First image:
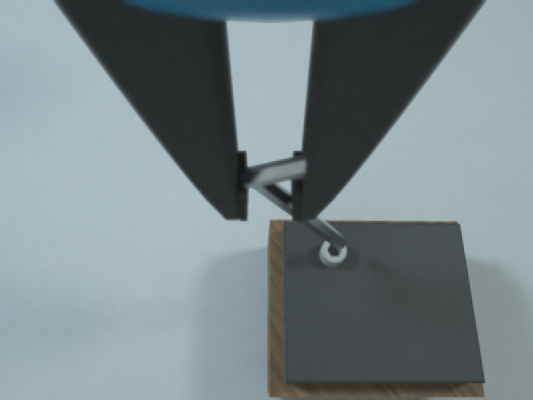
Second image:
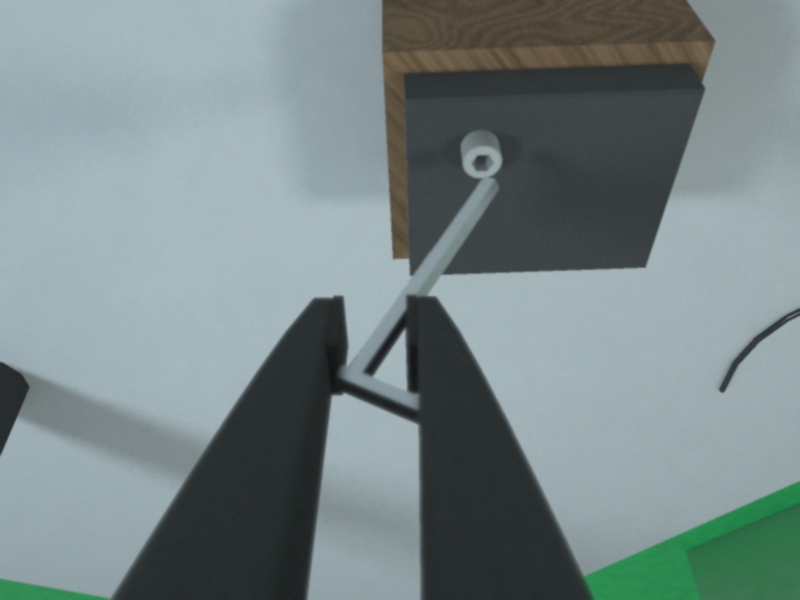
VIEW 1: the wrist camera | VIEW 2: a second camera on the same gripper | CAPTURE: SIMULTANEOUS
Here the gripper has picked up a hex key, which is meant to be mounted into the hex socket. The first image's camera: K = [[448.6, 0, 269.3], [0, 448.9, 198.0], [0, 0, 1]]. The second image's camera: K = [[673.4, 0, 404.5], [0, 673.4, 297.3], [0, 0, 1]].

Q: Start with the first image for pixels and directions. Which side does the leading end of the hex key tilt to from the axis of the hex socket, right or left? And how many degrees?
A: 29° right
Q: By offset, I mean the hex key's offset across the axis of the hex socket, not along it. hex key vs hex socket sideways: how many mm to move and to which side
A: 0.8 mm, left
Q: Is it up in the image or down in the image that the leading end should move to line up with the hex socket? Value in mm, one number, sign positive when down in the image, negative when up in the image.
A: 0.4
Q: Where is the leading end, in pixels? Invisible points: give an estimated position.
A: (340, 242)
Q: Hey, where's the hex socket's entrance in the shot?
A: (334, 250)
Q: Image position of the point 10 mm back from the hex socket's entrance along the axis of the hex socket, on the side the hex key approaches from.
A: (338, 243)
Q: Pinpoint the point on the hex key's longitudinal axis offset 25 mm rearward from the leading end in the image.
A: (317, 225)
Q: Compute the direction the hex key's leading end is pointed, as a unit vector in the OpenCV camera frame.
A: [0.45, 0.33, 0.83]
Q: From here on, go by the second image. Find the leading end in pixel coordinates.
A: (489, 184)
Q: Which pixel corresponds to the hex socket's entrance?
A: (482, 163)
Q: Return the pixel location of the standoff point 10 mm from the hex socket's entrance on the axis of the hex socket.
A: (486, 185)
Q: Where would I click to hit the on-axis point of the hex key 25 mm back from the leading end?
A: (450, 242)
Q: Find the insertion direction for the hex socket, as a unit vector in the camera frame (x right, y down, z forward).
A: [-0.03, -0.73, 0.68]
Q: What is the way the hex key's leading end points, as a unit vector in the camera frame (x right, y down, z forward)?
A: [0.46, -0.65, 0.60]
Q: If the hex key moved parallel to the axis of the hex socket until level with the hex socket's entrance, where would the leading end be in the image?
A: (485, 161)
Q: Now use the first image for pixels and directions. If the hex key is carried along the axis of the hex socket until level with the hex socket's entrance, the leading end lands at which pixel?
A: (336, 249)
